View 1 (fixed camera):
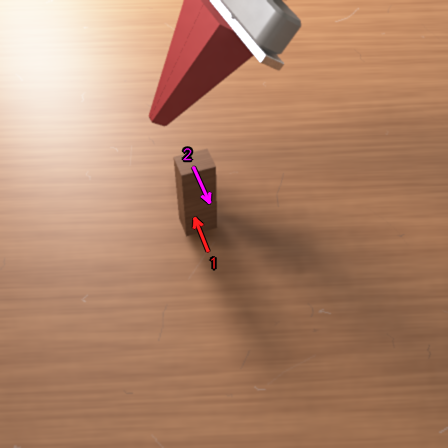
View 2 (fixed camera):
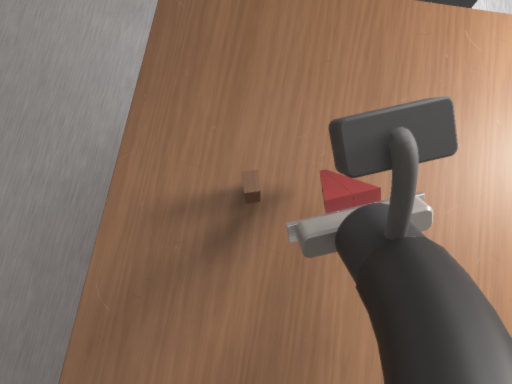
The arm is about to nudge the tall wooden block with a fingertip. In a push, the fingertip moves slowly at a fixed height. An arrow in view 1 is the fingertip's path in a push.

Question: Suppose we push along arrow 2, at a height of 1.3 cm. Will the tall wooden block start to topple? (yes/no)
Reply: no
